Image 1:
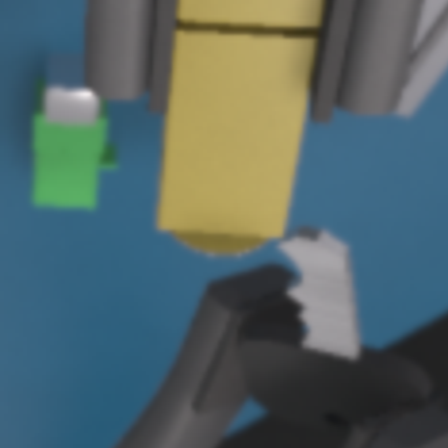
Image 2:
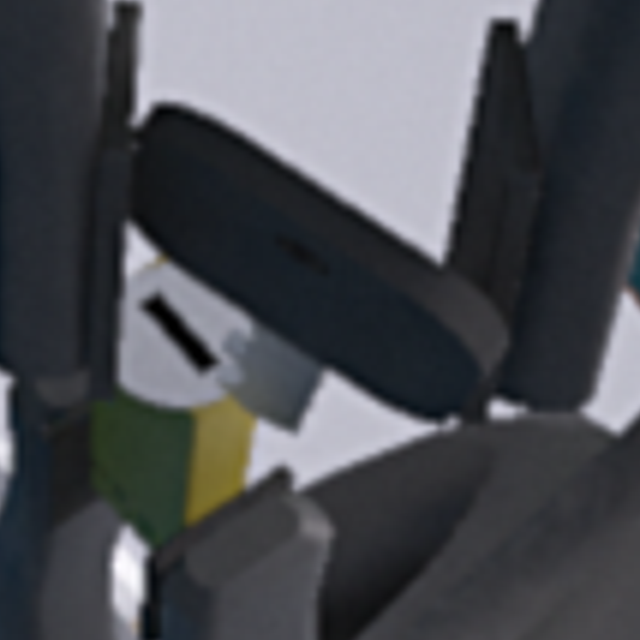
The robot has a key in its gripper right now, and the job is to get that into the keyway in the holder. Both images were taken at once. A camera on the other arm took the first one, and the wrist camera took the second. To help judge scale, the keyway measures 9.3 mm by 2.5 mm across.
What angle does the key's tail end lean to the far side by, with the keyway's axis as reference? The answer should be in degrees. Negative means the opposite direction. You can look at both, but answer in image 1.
12
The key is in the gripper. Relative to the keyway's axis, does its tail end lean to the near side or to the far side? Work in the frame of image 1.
Far side
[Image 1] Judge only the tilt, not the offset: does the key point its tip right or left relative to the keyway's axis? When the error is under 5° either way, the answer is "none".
Left
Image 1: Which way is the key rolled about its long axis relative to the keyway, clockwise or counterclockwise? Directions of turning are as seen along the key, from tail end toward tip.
Counterclockwise
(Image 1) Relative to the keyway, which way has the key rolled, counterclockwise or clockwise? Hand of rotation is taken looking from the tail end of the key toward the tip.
Counterclockwise
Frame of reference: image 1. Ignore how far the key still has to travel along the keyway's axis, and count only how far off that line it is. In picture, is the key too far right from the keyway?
Yes
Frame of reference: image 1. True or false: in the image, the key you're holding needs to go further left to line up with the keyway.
True
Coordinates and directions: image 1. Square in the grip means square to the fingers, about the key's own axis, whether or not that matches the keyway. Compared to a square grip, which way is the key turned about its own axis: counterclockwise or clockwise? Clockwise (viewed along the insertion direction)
Clockwise
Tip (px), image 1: (309, 233)
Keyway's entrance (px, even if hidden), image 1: (220, 208)
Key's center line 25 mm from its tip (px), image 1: (325, 329)
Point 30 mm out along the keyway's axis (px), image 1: (200, 358)
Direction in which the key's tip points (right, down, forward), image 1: [-0.24, -0.56, -0.79]
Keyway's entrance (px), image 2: (179, 333)
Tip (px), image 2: (256, 405)
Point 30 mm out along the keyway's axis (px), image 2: (197, 139)
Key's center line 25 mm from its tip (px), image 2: (280, 336)
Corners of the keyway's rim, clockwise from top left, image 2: (137, 304), (159, 290), (223, 363), (201, 377)
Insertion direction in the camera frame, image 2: [0.05, 0.45, 0.89]
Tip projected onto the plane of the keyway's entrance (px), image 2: (253, 427)
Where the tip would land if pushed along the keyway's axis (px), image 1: (314, 210)
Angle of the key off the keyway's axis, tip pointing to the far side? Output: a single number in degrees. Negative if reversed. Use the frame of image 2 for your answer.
16
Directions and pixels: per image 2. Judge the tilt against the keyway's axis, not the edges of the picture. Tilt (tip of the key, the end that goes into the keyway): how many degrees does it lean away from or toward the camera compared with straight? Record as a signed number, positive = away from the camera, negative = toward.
16°
